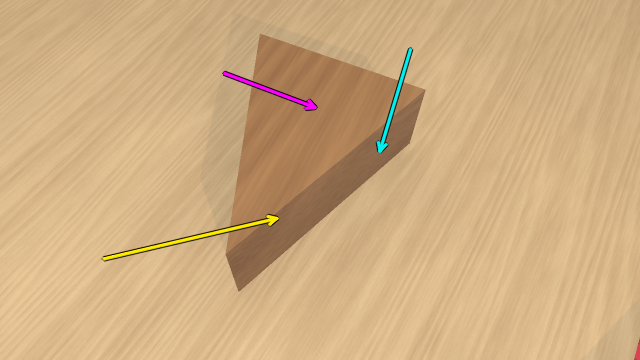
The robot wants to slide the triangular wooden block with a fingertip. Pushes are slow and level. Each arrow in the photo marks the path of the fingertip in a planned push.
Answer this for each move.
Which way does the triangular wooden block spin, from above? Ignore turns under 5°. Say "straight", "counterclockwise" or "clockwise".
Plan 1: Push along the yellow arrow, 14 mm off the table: counterclockwise
